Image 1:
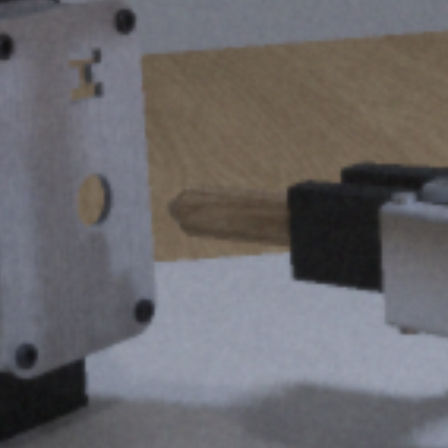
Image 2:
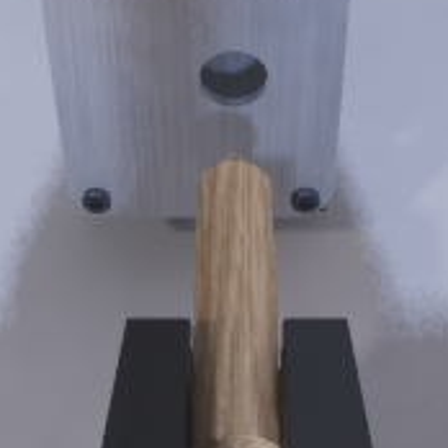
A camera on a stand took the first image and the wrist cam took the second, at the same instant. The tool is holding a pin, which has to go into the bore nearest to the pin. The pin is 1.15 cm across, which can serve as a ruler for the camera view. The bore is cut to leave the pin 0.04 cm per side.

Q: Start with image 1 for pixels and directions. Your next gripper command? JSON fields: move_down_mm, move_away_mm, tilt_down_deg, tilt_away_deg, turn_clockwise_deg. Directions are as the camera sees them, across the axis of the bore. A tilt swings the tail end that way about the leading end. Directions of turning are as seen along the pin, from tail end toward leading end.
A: {"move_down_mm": 0.1, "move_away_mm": 0.0, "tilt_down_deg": 0, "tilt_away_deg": 0, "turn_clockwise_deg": 0}
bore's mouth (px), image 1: (94, 200)
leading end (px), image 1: (169, 207)
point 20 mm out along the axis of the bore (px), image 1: (164, 207)
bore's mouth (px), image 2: (233, 79)
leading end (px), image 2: (233, 159)
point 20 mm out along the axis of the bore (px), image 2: (233, 153)
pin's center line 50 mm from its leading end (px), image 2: (237, 421)
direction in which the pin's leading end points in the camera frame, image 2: [-0.01, -0.67, 0.74]
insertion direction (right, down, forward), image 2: [0.00, -0.67, 0.74]
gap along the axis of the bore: 21.5 mm
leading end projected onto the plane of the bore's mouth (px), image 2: (233, 78)
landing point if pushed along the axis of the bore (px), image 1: (94, 200)
